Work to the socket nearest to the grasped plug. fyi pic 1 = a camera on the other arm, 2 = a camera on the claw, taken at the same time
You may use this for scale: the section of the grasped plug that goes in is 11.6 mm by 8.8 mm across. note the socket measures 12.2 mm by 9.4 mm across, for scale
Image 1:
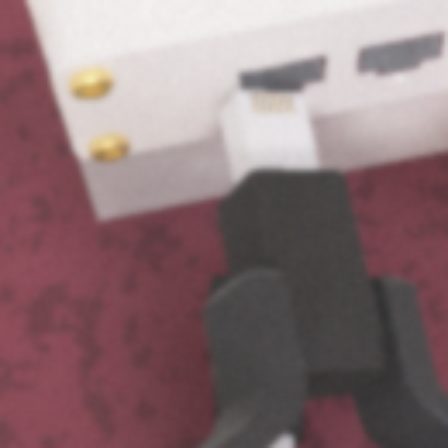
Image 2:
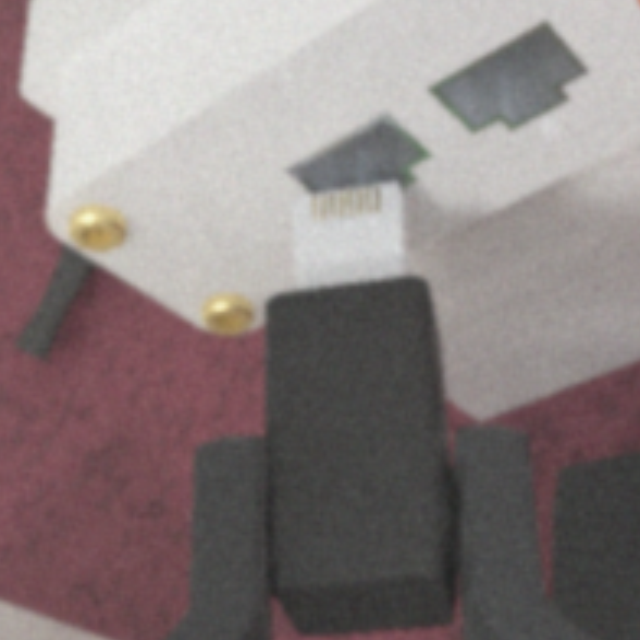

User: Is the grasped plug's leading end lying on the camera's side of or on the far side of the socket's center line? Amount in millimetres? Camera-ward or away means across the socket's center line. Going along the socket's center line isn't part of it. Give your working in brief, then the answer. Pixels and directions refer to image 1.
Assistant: Image 1: tip at (260, 101), socket at (282, 76)
Image 2: tip at (350, 206), socket at (358, 162)
Let g be the gap along the axis, d the offset away from image 1's camera, and s the offset to the right in image 1
s ≈ -4.3 mm
In image 1 it looks 2.9 mm out along the axis: 0.89 g + 0.45 d = 2.9
In image 2 it looks -1.1 mm across the axis (right is positive): 0.64 d + 0.77 s = -1.1
Solving: g = 1.5 mm, d = 3.5 mm
Final answer: 3.5 mm to the far side
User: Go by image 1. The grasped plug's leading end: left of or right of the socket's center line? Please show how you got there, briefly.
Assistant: Tip at (260, 101), socket at (282, 76)
Gap along the axis ≈ 1.6 mm
Pushed straight in, it lands at (258, 92)
Its miss has a component of 27.2 px left
Scale that way ≈ 6.4 px/mm
Offset = 27.2 / 6.4 = 4.2 mm
Final answer: Left
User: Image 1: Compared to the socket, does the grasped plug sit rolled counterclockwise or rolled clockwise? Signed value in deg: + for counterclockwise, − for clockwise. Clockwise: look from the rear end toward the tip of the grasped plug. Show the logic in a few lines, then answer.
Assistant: Across its tip, its midline runs from (227, 99) to (293, 102)
Matched to the socket, that would run from (224, 107) to (296, 94)
So it's rolled about 27° clockwise
Final answer: -27
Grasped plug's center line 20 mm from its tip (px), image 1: (285, 217)
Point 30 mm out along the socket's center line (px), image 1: (324, 252)
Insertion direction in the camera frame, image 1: [-0.21, -0.93, 0.30]
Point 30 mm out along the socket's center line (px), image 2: (370, 400)
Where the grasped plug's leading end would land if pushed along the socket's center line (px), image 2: (350, 195)
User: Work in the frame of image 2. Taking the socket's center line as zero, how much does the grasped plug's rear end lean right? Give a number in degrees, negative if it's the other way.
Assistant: 0
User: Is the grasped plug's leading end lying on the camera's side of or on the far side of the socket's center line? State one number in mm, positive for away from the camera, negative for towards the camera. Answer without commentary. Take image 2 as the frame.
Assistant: +5.4
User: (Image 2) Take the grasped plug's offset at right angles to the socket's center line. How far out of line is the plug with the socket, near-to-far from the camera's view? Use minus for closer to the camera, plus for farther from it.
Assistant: +5.4 mm
